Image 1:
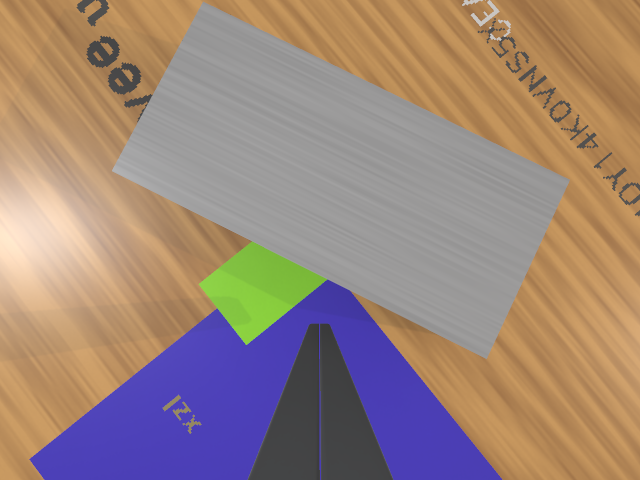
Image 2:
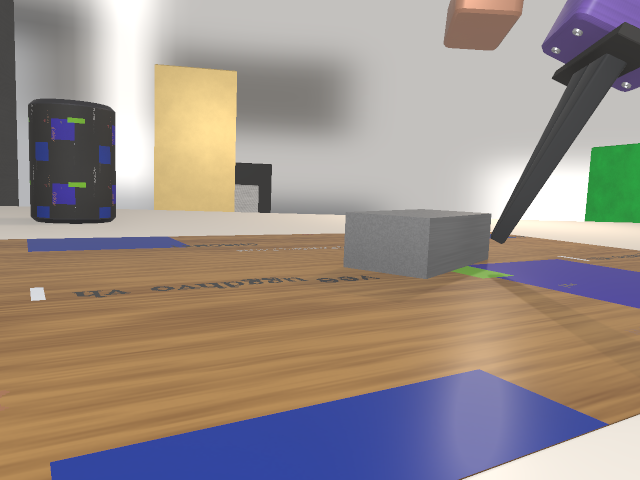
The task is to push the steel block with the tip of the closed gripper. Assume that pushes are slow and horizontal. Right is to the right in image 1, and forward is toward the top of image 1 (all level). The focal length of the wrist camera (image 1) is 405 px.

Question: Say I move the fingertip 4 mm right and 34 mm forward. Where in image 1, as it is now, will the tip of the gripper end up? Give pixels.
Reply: [332, 208]

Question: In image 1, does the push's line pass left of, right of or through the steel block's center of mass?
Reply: Through it

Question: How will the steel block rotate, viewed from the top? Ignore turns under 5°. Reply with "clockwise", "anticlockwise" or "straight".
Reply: straight

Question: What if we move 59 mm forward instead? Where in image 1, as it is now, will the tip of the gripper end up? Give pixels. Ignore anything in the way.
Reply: [319, 119]

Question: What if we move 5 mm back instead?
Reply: [319, 352]
